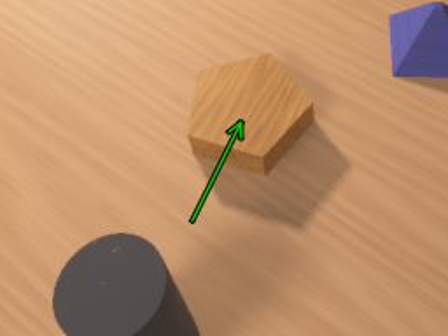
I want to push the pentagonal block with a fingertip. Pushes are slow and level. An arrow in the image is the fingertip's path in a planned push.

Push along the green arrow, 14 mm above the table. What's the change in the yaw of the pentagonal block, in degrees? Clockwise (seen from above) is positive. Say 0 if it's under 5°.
0
